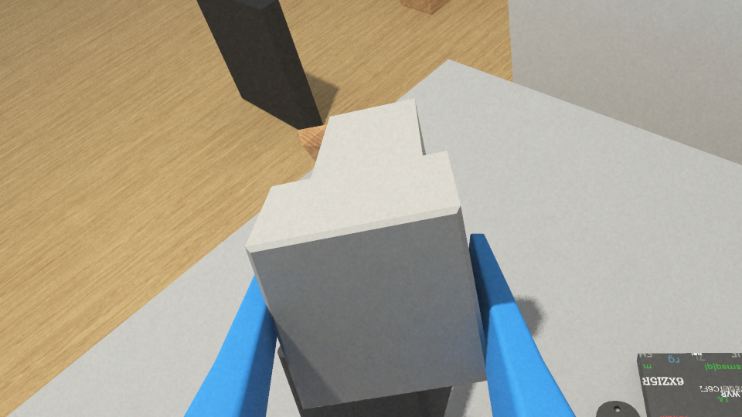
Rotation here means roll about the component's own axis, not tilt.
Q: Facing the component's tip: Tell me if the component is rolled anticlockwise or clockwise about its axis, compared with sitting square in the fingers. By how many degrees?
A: clockwise, 12 degrees

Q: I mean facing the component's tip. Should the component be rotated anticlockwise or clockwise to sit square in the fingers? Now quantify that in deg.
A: anticlockwise, 12 degrees

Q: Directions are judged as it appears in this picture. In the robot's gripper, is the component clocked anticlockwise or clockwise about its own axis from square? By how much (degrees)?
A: anticlockwise, 12 degrees

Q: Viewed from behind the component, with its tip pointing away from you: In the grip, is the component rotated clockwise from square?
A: no
